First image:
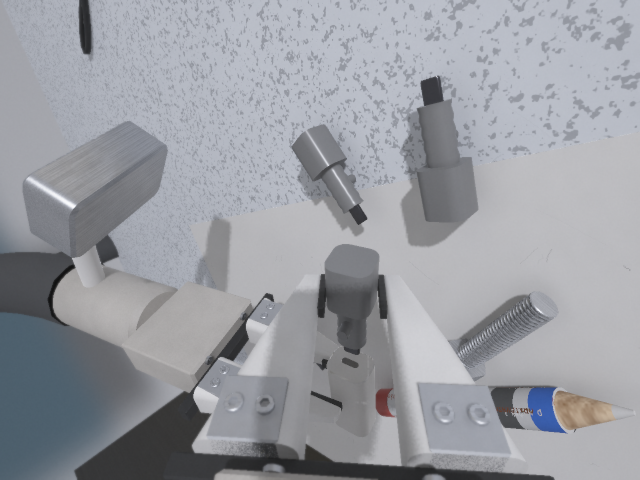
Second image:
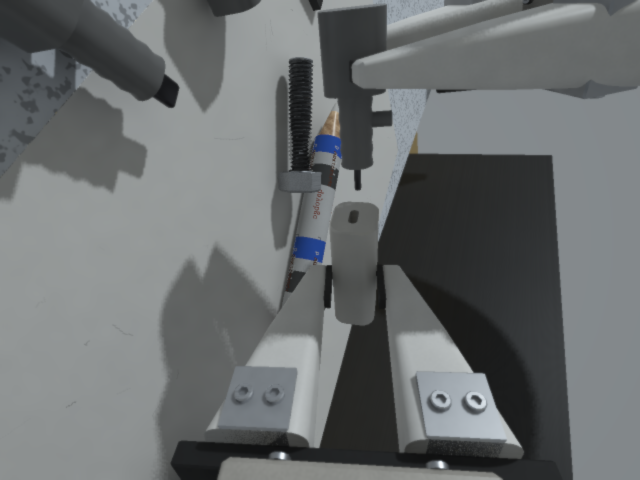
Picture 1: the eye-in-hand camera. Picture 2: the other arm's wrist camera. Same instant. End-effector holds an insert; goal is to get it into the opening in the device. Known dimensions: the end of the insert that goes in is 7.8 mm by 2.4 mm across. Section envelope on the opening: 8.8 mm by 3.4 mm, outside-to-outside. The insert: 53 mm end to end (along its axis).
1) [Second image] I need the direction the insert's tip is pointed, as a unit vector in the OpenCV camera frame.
[0.10, 0.82, 0.56]
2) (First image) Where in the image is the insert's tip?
(351, 351)
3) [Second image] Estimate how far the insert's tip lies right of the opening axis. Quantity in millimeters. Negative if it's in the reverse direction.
1.7
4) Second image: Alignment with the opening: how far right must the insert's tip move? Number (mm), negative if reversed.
-1.7
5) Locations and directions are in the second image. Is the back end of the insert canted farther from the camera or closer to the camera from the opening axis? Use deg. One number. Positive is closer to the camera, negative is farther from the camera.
-2.4
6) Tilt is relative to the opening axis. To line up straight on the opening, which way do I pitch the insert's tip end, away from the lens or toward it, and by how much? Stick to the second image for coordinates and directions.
Away from the lens, 2.4°
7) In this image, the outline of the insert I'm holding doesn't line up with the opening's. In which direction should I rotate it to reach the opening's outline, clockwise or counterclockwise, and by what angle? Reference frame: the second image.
Clockwise, 6.8°.
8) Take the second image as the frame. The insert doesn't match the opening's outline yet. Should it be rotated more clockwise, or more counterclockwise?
It should be rotated more clockwise.
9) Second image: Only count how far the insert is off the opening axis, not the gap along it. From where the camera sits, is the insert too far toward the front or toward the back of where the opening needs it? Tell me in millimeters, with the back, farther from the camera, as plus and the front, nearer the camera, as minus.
+2.1 mm
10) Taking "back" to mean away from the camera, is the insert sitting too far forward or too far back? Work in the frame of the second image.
too far back
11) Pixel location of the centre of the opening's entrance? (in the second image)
(353, 216)
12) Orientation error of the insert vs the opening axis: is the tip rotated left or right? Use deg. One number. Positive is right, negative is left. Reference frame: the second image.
1.4
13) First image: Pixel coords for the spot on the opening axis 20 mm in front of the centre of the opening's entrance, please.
(347, 335)
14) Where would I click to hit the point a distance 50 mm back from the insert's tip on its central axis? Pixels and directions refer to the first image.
(352, 266)
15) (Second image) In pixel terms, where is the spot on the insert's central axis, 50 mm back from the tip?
(352, 21)
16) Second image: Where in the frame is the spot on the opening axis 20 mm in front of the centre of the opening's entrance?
(352, 167)
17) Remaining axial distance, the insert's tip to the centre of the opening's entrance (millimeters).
11.5 mm
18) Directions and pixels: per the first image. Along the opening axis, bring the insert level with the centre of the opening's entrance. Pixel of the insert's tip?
(353, 366)
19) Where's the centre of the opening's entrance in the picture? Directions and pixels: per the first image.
(350, 362)
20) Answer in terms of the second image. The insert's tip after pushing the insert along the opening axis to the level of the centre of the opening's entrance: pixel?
(358, 213)
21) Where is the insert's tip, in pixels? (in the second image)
(357, 186)
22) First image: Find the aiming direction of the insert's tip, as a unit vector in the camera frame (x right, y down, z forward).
[0.06, 0.82, 0.57]
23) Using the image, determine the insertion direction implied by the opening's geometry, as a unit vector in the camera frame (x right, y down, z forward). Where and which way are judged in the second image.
[0.08, 0.80, 0.60]
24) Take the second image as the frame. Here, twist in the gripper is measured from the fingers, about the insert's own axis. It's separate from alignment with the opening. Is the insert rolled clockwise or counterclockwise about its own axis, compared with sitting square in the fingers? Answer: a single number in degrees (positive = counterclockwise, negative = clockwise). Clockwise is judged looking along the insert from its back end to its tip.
-20.0
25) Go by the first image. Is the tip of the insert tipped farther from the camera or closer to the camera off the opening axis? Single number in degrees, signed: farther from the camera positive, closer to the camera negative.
-0.3
